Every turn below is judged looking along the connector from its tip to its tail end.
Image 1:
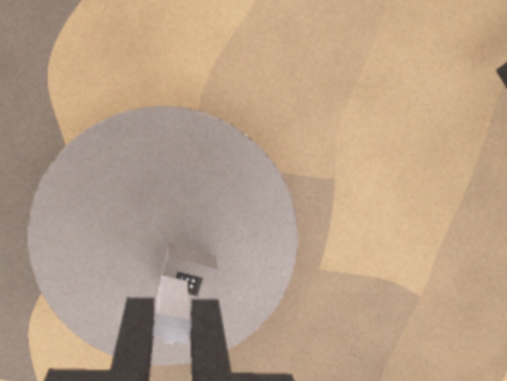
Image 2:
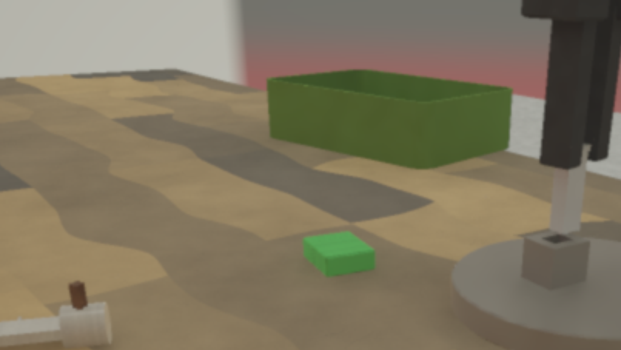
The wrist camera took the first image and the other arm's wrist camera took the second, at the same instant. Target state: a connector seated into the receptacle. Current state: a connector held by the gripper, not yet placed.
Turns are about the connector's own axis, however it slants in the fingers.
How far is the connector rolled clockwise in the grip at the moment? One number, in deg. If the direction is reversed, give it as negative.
-12
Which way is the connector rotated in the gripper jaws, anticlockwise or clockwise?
anticlockwise
